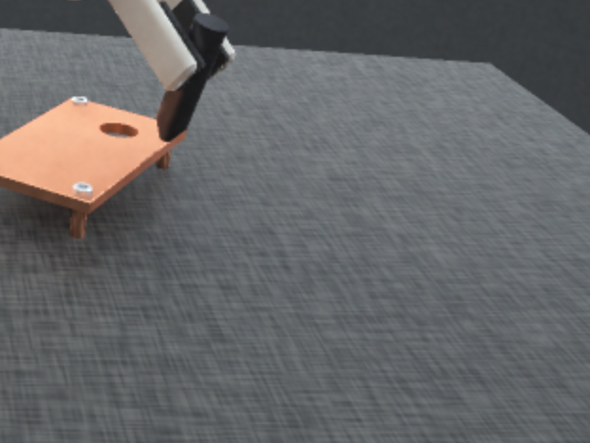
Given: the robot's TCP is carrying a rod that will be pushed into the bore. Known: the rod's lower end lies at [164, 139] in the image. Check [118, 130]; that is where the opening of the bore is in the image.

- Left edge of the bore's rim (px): [99, 127]
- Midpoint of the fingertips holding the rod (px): [203, 75]
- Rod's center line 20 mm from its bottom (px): [184, 89]
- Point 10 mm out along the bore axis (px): [122, 103]
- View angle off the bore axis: 70.1°
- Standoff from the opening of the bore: 4.5 mm
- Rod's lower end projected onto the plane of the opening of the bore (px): [162, 151]
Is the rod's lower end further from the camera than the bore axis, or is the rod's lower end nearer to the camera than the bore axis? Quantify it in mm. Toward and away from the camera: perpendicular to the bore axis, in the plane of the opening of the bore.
14.6 mm nearer
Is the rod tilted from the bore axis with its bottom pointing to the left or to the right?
Left
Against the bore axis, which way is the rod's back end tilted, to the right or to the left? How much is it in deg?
11.1° right
